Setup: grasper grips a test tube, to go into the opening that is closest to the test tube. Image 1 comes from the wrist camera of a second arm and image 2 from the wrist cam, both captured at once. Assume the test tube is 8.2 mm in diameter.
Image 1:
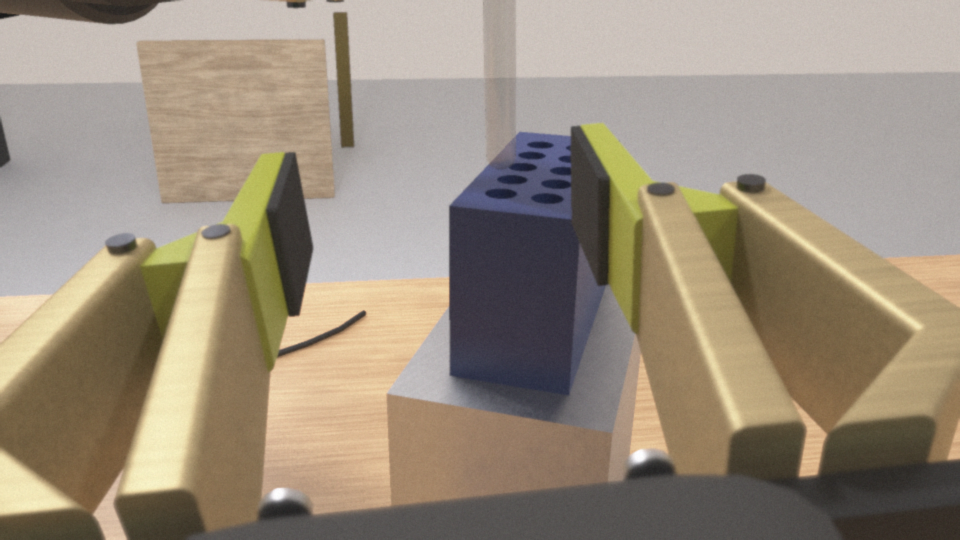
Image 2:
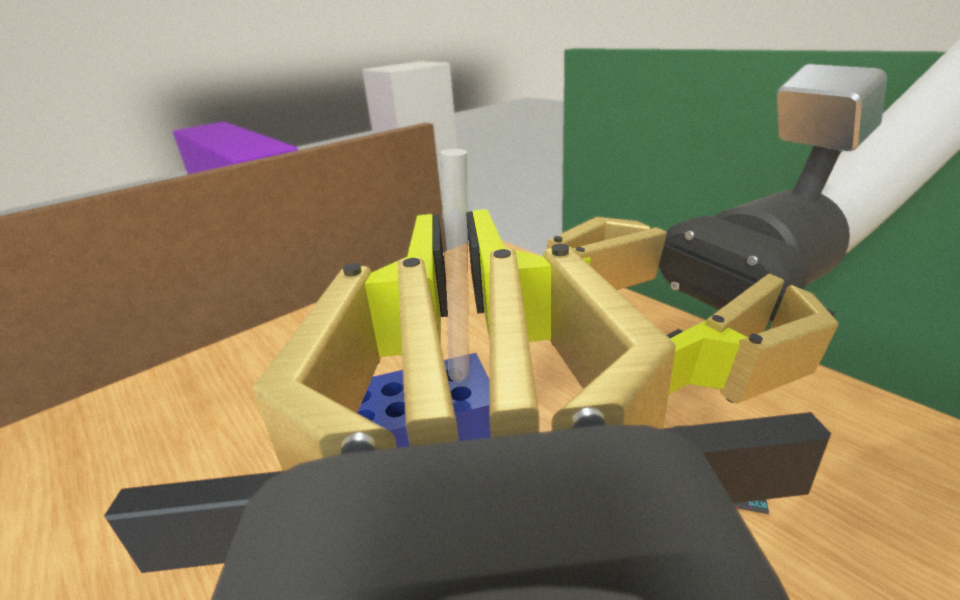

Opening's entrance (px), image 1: (501, 193)
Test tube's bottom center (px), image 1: (500, 168)
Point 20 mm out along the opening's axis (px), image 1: (502, 121)
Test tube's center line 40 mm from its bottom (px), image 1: (499, 14)
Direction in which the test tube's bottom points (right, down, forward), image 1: [0.02, 0.88, 0.47]
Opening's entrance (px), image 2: (460, 393)
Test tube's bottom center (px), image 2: (458, 379)
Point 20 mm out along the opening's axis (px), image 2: (455, 352)
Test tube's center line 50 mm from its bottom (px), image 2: (456, 265)
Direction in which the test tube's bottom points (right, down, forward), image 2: [0.00, 0.87, 0.49]
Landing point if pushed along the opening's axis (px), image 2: (460, 393)
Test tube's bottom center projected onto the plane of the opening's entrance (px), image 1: (500, 193)

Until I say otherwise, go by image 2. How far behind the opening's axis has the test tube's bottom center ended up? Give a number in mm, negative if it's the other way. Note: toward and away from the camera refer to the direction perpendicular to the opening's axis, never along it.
0

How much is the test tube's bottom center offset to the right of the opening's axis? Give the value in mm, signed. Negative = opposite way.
0

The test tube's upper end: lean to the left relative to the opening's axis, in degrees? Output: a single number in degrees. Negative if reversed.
-4
